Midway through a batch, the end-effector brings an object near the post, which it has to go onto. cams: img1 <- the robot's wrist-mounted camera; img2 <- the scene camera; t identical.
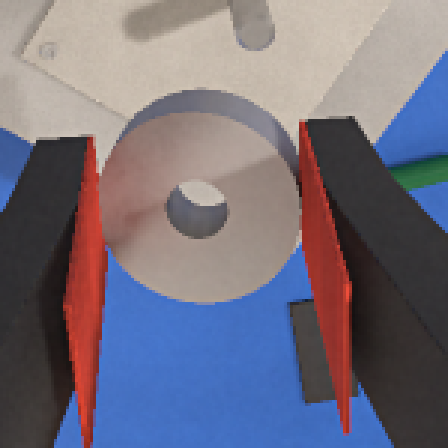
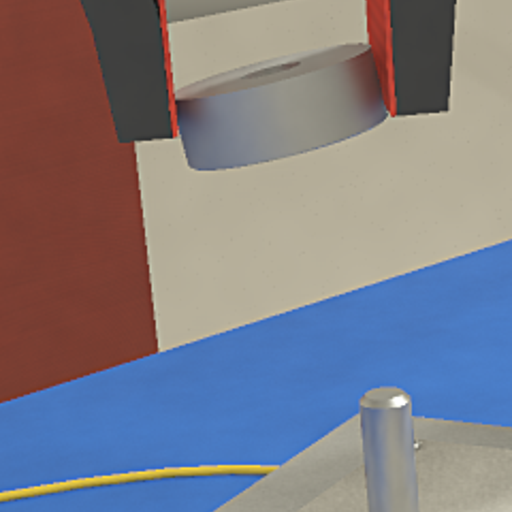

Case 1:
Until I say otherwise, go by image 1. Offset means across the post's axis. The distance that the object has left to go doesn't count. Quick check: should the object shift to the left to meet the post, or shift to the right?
It should shift to the right.
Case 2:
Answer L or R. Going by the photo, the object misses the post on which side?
L
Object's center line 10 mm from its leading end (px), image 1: x=197, y=207
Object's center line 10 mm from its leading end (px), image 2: x=271, y=75
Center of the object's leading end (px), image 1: x=206, y=179
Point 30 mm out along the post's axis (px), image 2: x=369, y=210
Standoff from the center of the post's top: 44 mm
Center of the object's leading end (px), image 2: x=288, y=140
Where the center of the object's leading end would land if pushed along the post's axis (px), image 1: x=198, y=76
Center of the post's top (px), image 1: x=255, y=33
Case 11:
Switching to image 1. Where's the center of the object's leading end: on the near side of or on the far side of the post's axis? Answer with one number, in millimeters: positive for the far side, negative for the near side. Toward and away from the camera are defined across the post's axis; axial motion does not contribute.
+7
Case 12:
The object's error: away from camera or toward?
Away from the camera.
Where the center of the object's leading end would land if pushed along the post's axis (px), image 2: x=314, y=419
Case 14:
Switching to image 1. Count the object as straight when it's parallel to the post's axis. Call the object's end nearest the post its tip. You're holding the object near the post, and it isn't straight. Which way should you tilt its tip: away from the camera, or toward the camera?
toward
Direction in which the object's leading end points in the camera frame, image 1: [0.12, -0.23, 0.96]
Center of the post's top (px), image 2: x=384, y=393
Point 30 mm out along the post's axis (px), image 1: x=270, y=91
